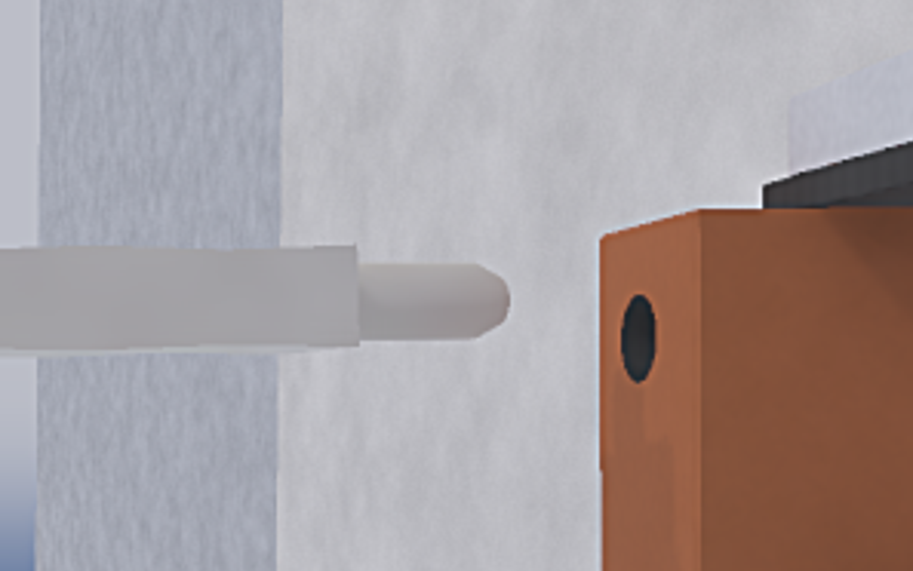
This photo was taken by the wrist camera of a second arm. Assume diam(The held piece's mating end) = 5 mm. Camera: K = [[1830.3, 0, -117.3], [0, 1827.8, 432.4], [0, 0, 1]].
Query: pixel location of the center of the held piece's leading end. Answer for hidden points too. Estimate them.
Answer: (496, 300)
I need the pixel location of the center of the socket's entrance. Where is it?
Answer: (638, 338)
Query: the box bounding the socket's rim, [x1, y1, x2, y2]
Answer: [620, 294, 656, 382]
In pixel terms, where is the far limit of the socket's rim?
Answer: (620, 338)
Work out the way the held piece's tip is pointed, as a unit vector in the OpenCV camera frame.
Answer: [0.98, -0.02, 0.20]
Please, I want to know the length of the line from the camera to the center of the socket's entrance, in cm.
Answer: 12.7 cm
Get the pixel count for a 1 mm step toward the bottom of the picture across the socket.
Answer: 15.6
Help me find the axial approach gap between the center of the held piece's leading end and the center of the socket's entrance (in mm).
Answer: 8.7
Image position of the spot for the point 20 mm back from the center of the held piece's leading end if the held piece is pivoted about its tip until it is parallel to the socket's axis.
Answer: (186, 302)
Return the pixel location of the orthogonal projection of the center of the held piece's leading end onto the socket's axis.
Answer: (502, 339)
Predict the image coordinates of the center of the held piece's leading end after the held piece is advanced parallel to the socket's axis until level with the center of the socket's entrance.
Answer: (631, 300)
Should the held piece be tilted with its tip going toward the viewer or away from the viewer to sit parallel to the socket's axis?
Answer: Toward
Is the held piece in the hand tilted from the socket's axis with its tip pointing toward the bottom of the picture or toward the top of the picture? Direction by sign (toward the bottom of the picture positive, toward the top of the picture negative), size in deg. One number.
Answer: 0
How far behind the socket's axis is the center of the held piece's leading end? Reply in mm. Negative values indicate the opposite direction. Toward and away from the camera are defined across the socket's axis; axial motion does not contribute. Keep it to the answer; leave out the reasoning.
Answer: 1.2
